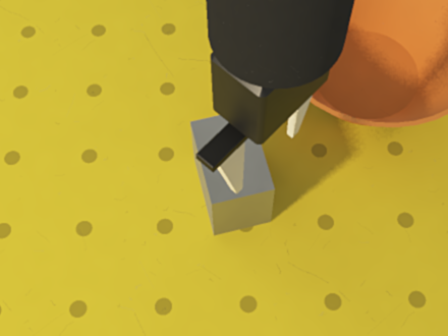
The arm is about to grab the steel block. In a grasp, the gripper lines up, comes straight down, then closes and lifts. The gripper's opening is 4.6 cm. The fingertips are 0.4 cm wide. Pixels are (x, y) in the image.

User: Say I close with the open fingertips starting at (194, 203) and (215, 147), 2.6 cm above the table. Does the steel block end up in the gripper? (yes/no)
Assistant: no
